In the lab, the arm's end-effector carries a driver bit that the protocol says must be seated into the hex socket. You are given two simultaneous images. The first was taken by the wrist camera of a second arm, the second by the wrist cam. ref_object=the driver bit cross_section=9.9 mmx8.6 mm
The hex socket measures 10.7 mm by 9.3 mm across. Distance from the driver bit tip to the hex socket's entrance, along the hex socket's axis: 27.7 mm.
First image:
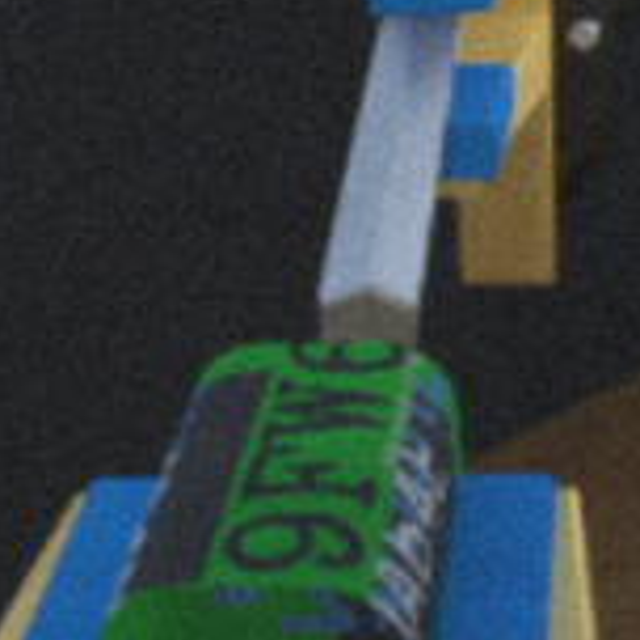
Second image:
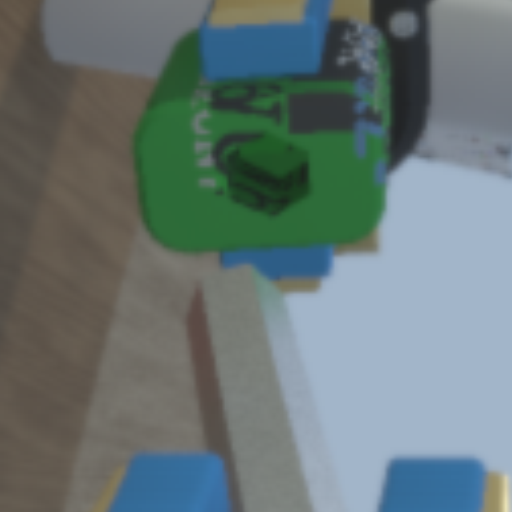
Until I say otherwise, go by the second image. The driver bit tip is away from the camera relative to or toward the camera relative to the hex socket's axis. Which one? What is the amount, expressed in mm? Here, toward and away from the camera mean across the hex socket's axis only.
2 mm away

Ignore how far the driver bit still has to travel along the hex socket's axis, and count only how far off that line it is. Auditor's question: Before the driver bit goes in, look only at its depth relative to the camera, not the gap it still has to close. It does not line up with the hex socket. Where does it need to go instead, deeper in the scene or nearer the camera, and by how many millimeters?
Nearer the camera, 2 mm

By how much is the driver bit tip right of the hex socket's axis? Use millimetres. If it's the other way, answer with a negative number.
-1

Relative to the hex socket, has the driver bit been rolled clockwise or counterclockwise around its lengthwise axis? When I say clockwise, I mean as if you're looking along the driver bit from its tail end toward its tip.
Clockwise

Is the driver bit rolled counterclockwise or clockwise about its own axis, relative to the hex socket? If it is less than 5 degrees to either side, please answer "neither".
Clockwise
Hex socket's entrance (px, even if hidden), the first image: x=341, y=490
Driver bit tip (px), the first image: x=365, y=326
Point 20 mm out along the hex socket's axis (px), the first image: x=375, y=357
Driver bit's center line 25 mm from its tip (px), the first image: x=394, y=169
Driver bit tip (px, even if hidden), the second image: x=234, y=305
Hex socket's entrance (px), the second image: x=268, y=174
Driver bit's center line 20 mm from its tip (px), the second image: x=257, y=409
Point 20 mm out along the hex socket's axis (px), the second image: x=251, y=252
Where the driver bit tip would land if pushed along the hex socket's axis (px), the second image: x=259, y=191
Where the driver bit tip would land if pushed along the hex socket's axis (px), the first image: x=317, y=503

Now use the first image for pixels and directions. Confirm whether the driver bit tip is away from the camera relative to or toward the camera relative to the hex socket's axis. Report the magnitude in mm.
2 mm away

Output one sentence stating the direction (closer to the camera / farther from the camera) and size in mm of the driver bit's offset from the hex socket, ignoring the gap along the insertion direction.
The driver bit is 2 mm farther from the camera.

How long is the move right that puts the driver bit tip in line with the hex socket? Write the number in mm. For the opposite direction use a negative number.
2

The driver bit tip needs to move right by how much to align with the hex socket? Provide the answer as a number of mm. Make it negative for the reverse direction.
2
